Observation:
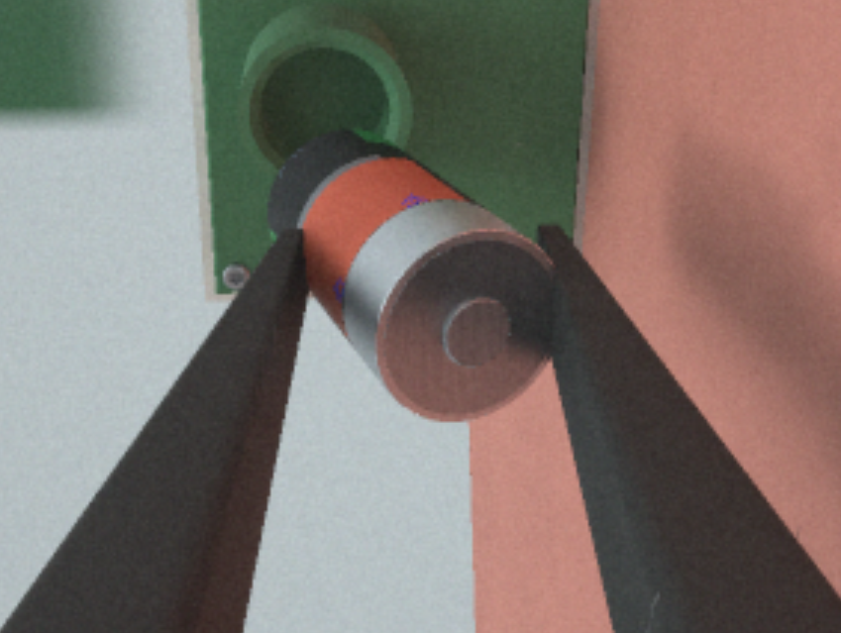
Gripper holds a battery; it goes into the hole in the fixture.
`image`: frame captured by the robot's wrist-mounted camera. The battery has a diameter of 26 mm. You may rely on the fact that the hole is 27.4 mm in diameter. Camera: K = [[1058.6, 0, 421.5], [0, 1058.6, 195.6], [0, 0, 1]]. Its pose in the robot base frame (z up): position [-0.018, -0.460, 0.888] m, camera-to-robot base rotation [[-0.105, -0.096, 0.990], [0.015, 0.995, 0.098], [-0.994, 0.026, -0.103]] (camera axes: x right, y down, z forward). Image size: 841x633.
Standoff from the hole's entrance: 50.5 mm
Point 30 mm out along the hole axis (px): (328, 160)
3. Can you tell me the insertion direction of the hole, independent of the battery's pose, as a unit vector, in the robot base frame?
[0.97, -0.26, 0.00]
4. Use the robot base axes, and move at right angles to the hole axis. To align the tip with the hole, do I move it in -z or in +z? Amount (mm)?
2.0 mm +z
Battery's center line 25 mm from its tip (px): (399, 258)
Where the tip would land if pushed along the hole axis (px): (335, 118)
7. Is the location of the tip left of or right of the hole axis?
Right
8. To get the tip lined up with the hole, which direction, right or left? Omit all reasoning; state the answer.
Left
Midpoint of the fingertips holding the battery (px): (421, 257)
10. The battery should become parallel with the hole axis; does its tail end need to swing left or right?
Left
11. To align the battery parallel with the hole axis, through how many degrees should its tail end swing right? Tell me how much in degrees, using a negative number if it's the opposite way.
-16.6
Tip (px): (343, 205)
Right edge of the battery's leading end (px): (416, 190)
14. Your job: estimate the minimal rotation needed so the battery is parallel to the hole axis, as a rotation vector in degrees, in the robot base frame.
[4, 16, -2]
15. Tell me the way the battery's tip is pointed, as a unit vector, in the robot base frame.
[0.93, -0.22, 0.29]
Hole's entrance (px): (325, 114)
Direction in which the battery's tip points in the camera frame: [-0.38, -0.30, 0.87]
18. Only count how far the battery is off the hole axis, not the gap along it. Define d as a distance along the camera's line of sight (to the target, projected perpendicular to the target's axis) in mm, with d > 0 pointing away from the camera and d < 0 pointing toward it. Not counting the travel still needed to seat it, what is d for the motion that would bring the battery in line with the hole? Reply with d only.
-1.1
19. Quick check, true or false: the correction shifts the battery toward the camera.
True
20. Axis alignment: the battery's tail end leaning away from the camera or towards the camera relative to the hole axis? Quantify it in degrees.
0.7° towards
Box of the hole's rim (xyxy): [259, 50, 390, 176]
